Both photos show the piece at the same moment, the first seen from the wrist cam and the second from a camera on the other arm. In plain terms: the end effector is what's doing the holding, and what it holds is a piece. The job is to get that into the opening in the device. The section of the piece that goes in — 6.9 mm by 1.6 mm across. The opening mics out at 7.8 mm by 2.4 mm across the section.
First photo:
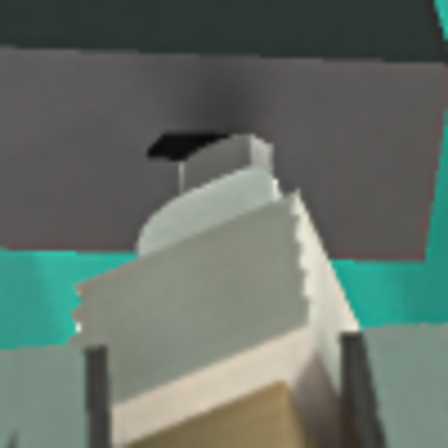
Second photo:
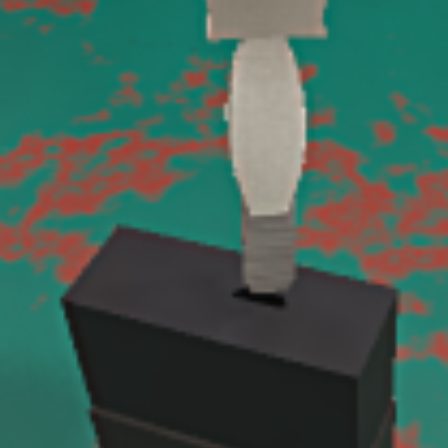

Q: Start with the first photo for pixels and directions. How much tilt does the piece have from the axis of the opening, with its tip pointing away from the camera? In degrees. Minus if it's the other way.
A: 17

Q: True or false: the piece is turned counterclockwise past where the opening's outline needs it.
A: True

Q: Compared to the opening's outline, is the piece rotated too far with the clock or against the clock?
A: against

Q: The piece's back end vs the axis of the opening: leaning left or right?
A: left

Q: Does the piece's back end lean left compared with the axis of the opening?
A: yes

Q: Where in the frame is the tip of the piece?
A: [219, 148]

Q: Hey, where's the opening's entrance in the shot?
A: [202, 147]

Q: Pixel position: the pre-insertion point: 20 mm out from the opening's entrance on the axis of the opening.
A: [223, 323]

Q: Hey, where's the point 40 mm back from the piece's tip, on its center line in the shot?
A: [228, 364]

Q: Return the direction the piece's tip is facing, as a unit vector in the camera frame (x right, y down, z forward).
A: [0.04, -0.18, 0.98]

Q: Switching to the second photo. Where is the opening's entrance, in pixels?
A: [260, 297]

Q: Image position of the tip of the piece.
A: [269, 290]

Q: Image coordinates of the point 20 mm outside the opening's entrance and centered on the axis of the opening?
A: [250, 176]

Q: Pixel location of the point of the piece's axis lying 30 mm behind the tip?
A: [264, 69]

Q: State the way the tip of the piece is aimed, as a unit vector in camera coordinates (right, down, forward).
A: [0.02, 0.89, 0.46]

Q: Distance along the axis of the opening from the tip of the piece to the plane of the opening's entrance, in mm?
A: 1 mm

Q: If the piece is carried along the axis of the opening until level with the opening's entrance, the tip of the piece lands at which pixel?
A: [270, 296]

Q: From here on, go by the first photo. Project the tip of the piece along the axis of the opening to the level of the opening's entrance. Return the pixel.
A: [218, 140]

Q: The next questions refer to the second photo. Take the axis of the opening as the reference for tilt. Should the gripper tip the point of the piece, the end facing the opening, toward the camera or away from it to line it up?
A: Away from it

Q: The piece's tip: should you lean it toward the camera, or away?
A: away
